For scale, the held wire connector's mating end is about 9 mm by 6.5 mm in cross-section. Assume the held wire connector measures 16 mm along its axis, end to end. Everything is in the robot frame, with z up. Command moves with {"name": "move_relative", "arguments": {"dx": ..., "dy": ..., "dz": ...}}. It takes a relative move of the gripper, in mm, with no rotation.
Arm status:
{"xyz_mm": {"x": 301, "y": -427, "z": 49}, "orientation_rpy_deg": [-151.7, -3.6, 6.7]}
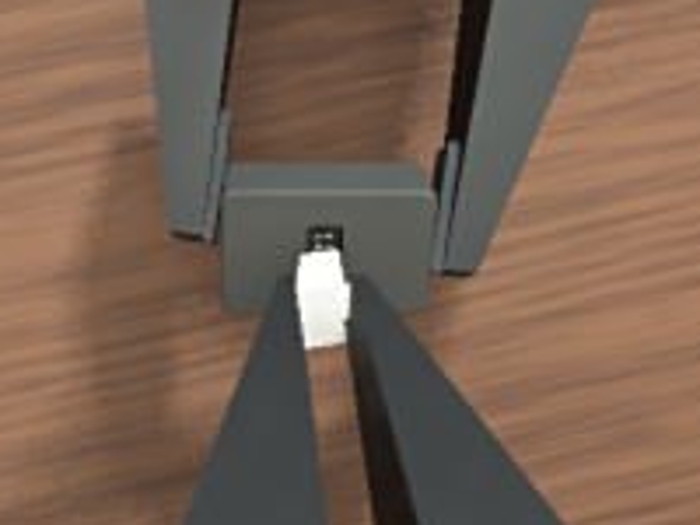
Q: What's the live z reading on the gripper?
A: 49
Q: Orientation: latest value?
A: [-151.7, -3.6, 6.7]
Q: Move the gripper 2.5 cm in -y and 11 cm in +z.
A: {"name": "move_relative", "arguments": {"dx": 0, "dy": -25, "dz": 110}}
